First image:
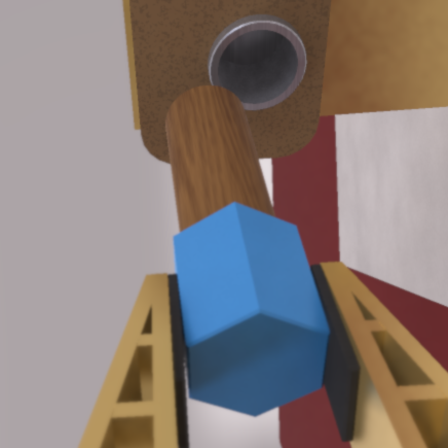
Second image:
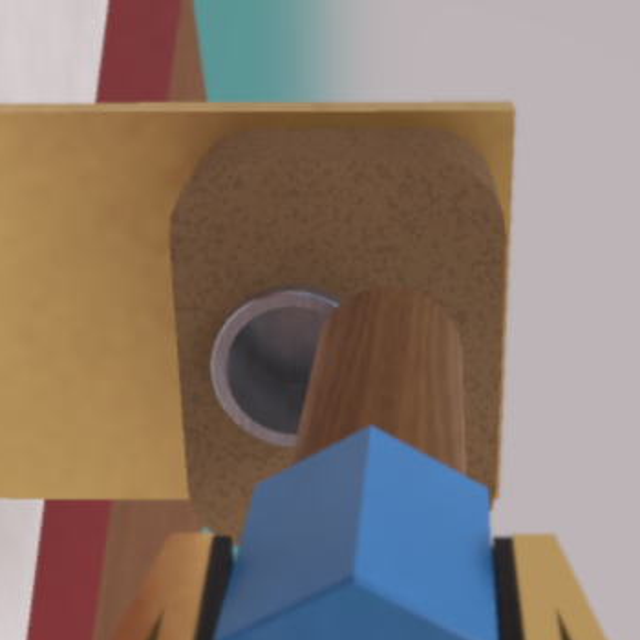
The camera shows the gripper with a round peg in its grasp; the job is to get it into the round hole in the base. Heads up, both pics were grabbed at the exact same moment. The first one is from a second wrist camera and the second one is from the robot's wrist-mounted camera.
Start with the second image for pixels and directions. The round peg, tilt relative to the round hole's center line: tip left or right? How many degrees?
right, 1.6 degrees

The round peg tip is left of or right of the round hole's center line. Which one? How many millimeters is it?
right, 15 mm

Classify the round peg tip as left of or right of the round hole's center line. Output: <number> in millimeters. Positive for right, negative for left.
15

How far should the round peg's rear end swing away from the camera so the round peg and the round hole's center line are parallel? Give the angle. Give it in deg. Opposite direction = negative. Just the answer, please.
-1.9

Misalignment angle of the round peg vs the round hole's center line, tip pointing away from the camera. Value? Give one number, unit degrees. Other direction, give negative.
-1.9

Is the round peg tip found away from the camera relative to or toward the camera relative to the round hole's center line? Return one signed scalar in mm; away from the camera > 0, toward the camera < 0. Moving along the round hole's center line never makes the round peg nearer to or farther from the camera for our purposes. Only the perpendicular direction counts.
-9
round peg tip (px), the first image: (205, 122)
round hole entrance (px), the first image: (257, 68)
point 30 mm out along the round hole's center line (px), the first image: (272, 126)
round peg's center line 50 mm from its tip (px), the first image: (229, 234)
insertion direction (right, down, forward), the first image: [-0.02, -0.70, 0.71]
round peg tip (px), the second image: (389, 356)
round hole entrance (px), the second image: (293, 372)
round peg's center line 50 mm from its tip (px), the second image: (374, 511)
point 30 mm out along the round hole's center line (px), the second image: (280, 445)
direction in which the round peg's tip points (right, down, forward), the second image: [0.05, -0.48, 0.87]
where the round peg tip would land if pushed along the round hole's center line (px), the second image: (389, 327)
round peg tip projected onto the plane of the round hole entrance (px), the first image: (201, 96)

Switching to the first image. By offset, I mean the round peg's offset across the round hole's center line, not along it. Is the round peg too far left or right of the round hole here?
left
